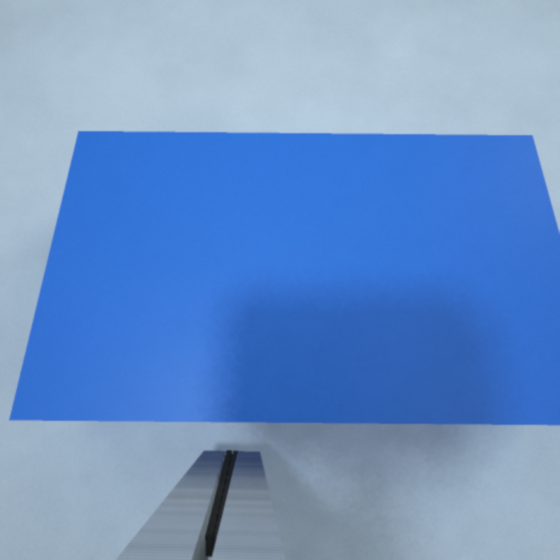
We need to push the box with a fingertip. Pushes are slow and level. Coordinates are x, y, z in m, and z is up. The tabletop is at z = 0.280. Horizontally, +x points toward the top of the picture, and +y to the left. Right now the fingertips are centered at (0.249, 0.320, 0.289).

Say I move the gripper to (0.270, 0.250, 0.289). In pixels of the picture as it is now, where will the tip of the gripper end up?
(468, 378)

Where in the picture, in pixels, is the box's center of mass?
(303, 278)

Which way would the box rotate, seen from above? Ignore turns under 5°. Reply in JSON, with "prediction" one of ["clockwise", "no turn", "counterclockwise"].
{"prediction": "counterclockwise"}
